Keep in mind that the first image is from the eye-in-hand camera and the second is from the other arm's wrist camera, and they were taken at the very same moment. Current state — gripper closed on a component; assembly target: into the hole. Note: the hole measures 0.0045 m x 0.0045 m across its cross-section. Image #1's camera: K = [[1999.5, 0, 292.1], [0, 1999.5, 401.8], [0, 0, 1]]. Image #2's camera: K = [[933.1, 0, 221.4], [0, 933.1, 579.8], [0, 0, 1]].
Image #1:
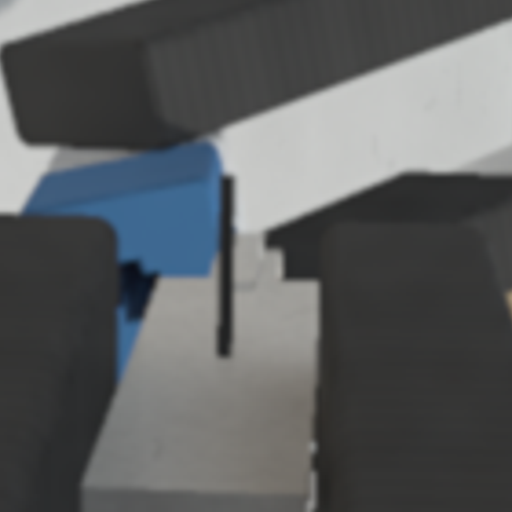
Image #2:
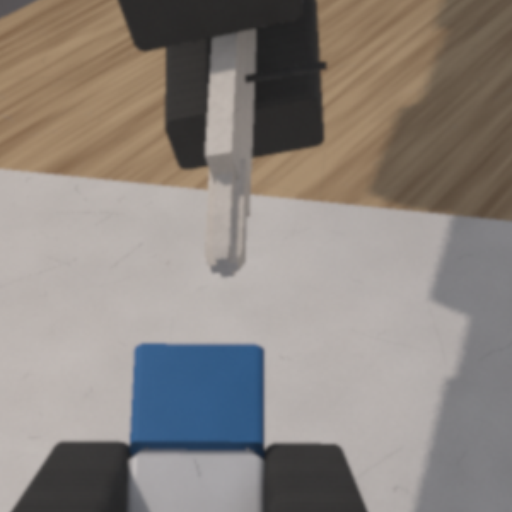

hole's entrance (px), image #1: (132, 290)
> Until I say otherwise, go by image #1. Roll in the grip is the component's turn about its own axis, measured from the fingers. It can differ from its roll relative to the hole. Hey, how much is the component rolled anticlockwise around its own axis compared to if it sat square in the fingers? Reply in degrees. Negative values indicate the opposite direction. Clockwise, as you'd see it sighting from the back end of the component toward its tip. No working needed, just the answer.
0
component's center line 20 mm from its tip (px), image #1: (232, 340)
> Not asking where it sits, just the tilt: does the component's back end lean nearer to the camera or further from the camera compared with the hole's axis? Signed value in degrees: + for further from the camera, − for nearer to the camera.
-1
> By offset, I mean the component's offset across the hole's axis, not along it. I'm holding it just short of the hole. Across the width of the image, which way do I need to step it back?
To the left.
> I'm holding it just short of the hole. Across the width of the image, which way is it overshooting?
To the right.
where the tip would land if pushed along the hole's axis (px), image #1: (254, 229)
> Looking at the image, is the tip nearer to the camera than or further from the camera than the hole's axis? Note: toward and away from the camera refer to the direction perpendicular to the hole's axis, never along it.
nearer
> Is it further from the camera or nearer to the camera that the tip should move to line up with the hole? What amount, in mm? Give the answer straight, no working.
7 mm further
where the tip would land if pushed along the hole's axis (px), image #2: (223, 329)
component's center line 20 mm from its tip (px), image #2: (230, 131)
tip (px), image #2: (224, 268)
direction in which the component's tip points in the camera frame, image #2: [-0.04, 0.93, -0.36]
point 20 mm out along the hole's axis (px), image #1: (103, 378)
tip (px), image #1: (250, 259)
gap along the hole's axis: 8 mm
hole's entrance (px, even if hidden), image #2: (200, 377)
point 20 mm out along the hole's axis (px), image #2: (203, 240)
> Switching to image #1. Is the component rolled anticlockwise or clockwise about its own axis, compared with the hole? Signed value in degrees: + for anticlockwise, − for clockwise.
-13
